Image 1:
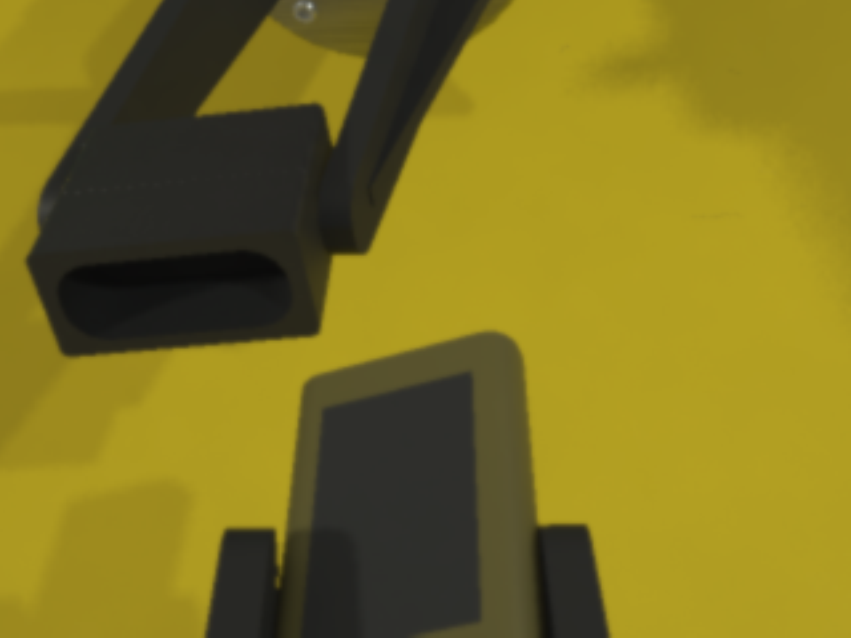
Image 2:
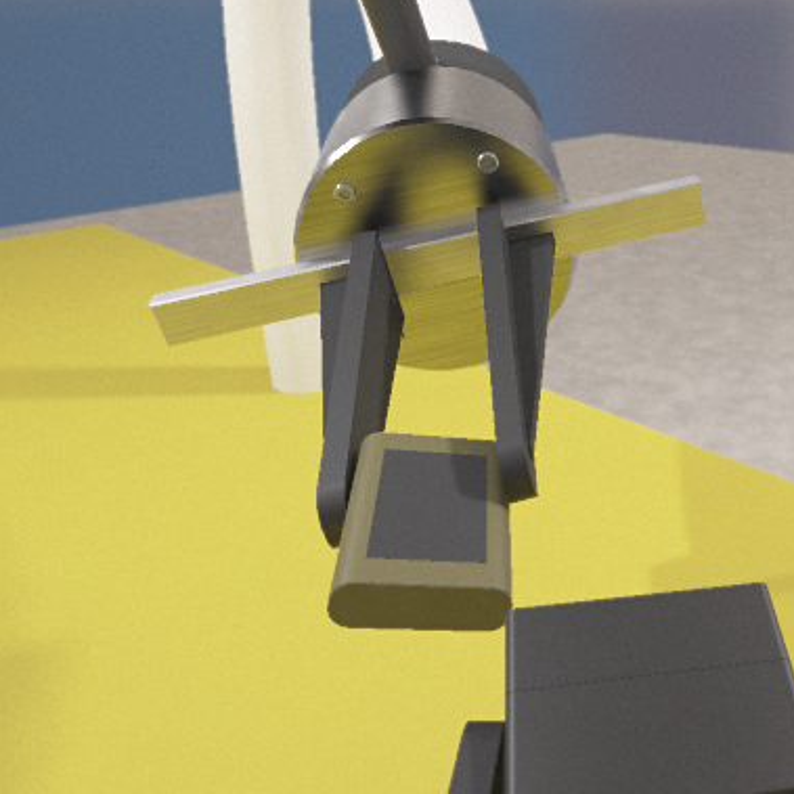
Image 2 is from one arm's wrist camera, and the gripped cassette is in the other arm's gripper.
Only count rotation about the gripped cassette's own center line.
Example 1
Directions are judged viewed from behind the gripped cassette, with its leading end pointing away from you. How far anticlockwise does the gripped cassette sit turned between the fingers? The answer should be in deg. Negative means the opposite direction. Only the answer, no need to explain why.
21

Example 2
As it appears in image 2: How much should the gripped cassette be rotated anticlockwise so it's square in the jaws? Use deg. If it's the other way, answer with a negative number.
21

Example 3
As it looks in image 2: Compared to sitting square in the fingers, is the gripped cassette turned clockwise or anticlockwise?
Clockwise
